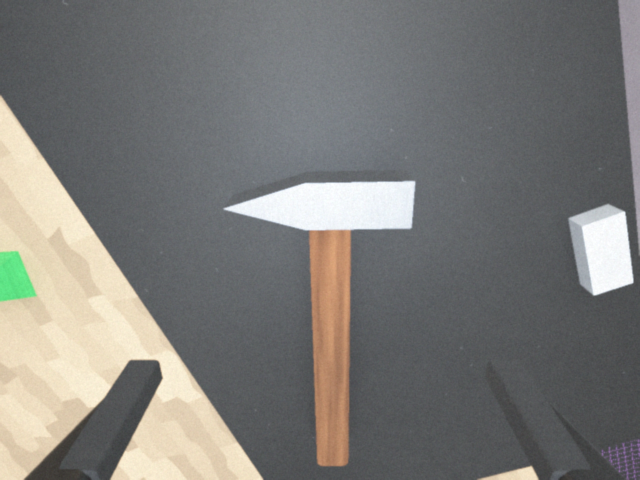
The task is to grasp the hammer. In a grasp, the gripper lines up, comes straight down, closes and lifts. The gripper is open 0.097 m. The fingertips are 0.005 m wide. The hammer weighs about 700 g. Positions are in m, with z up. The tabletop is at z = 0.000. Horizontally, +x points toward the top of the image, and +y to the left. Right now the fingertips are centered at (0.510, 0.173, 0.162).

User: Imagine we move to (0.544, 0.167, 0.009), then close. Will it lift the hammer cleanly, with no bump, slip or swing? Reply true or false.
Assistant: false

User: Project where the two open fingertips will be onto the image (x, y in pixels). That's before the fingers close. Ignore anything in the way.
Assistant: (255, 155) and (410, 154)

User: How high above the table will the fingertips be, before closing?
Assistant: 0.009 m

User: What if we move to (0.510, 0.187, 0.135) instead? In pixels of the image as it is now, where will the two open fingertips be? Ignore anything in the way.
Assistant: (151, 318) and (419, 317)

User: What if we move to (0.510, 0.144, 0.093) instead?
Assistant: (280, 265) and (491, 264)
